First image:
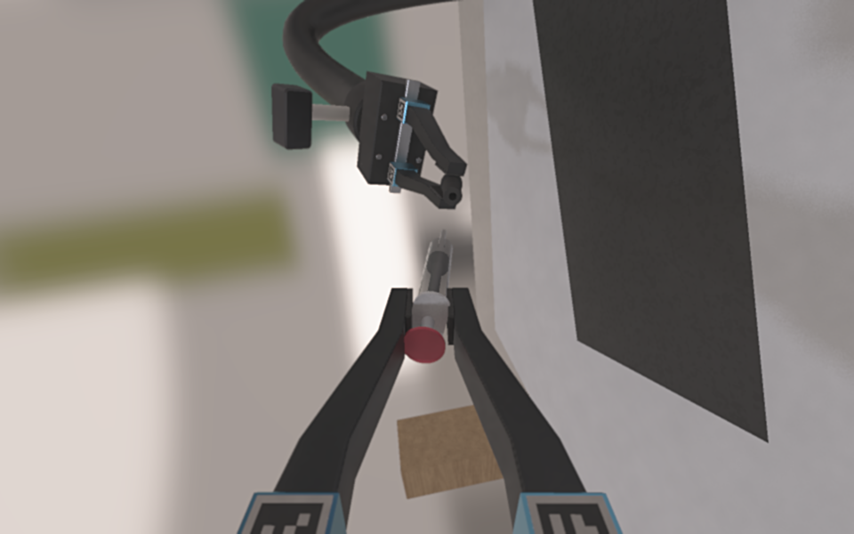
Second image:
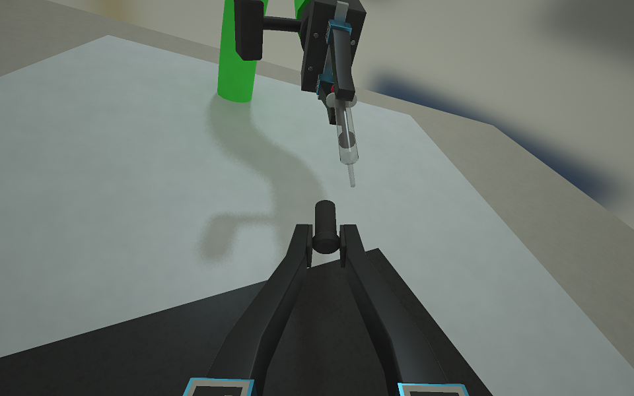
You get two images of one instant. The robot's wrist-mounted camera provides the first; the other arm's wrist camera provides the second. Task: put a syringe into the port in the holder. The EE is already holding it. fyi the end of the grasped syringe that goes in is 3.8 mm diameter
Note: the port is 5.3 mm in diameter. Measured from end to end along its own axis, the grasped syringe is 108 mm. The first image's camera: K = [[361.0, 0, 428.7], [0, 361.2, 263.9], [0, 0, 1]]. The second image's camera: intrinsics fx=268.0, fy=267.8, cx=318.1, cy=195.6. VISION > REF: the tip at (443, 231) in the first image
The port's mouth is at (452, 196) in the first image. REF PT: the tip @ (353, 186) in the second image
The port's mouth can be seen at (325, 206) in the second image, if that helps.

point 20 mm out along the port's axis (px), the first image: (453, 208)
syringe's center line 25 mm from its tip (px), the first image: (440, 248)
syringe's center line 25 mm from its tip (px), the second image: (349, 157)
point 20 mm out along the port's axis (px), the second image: (324, 182)
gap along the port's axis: 15 mm
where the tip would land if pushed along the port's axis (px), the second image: (355, 203)
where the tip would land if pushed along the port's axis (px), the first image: (443, 222)
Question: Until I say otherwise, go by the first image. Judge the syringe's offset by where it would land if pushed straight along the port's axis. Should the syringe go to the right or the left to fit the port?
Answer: It should go to the right.
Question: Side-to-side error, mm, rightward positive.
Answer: -7 mm
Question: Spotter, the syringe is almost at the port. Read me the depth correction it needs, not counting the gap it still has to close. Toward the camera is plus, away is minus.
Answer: +17 mm
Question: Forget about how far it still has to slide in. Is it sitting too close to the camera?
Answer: No
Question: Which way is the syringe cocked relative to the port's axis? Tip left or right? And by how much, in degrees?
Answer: right, 4.3°
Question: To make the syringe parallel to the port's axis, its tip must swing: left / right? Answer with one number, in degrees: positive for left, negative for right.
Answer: 4.3
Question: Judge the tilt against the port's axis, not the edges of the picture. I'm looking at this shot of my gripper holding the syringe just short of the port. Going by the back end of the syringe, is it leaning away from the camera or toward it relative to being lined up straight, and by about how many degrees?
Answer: Toward the camera, 2.8°
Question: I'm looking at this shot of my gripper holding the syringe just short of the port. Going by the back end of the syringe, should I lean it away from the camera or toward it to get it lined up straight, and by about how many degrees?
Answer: Away from the camera, 2.8°
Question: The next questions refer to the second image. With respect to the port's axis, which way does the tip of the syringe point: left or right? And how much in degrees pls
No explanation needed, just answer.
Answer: right, 1.0°
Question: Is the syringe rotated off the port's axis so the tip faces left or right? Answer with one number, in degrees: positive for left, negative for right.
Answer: -1.0
